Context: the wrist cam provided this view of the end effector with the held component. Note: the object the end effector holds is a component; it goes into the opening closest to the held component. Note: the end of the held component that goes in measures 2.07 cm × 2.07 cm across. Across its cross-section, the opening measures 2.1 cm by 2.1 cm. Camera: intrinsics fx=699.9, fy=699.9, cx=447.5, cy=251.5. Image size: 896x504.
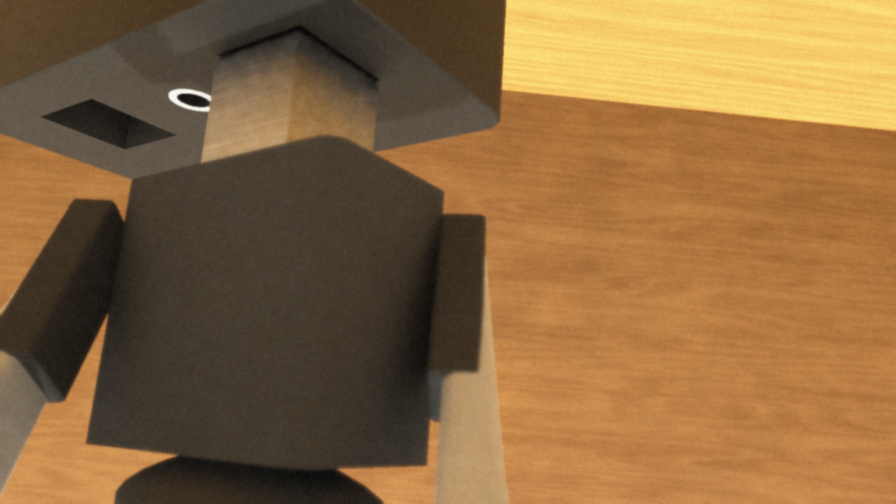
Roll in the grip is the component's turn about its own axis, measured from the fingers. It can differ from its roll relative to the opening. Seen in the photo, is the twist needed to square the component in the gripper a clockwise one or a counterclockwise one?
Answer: It's a clockwise twist.

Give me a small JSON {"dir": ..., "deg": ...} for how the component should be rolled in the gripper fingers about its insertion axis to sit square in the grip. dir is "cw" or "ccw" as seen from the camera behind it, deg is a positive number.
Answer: {"dir": "cw", "deg": 32}
